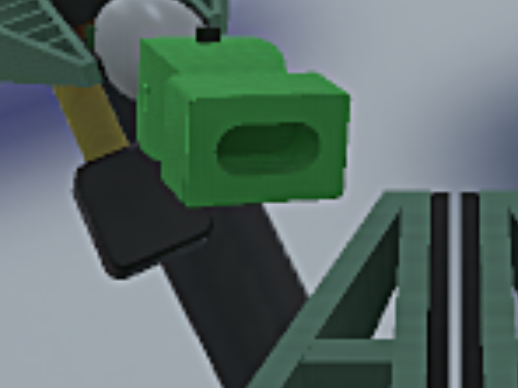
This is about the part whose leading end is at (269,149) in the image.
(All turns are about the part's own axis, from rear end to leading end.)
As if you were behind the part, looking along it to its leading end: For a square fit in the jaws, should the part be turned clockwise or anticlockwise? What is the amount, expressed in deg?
21 degrees clockwise
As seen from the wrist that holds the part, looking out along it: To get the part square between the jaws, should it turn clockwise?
yes
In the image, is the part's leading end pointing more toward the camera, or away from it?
toward
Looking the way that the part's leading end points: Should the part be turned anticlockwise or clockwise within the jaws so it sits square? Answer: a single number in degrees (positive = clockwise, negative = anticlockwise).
21
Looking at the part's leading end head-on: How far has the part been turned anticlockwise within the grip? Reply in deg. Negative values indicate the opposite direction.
-21
